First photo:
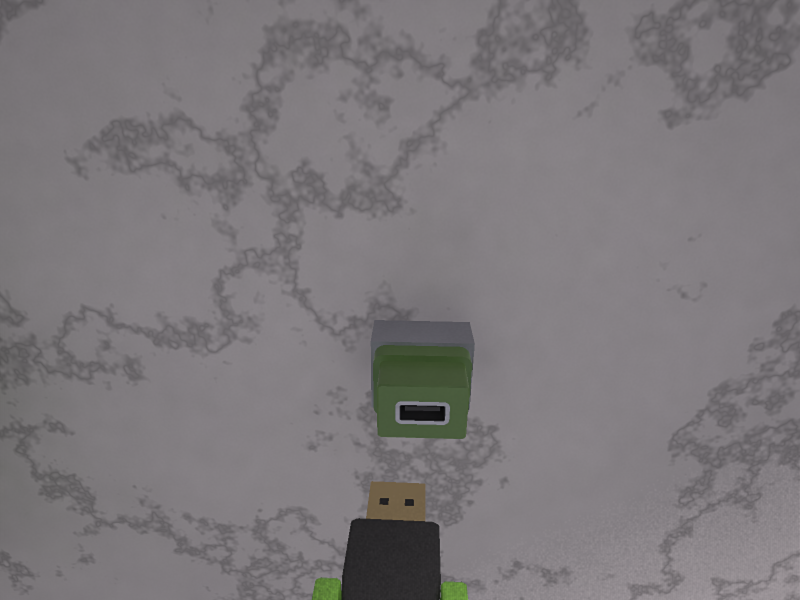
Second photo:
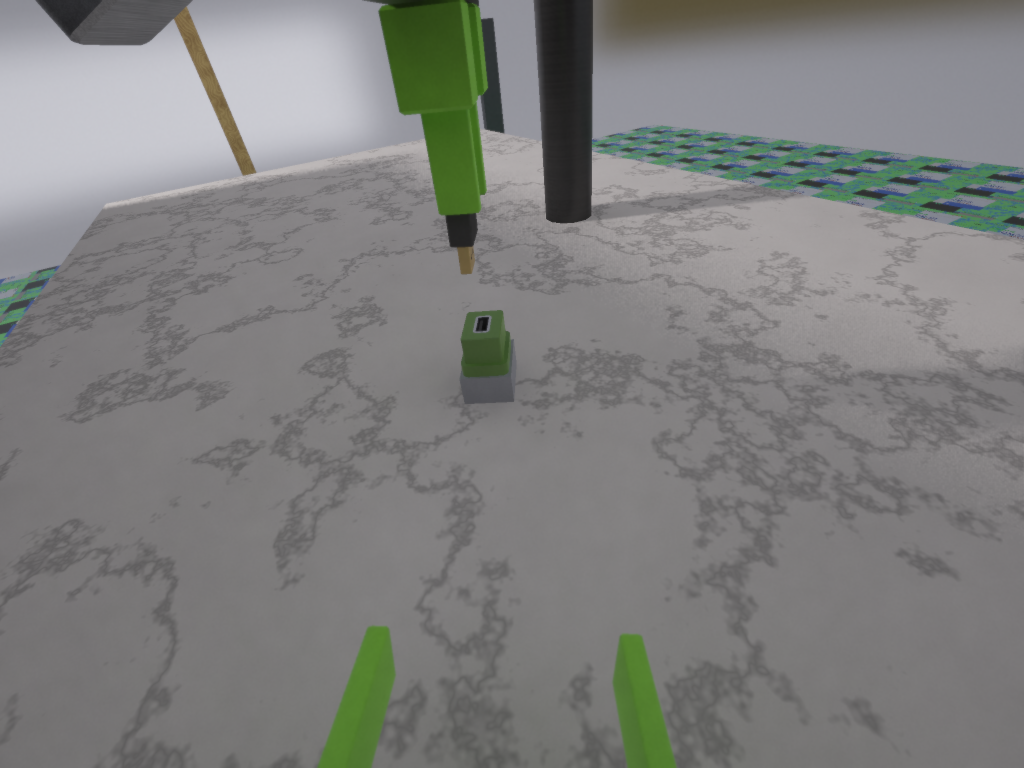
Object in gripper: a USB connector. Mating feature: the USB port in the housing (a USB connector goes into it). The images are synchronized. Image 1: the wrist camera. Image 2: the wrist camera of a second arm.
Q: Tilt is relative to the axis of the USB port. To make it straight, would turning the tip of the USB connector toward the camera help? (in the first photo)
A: No
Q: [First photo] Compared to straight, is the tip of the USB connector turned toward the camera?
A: Yes
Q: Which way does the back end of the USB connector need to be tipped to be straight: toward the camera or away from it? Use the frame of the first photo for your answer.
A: The back end needs to be tipped toward the camera.
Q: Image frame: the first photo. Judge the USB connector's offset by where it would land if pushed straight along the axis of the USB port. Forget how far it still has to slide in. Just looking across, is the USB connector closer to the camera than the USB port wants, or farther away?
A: closer
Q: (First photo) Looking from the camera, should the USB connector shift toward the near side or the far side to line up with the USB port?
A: Far side
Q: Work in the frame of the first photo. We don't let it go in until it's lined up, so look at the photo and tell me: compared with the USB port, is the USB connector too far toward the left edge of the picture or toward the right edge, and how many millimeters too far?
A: Toward the left edge, 5.9 mm
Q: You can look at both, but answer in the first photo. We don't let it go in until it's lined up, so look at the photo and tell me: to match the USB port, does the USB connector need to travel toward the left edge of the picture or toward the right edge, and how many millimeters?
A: Toward the right edge, 5.9 mm
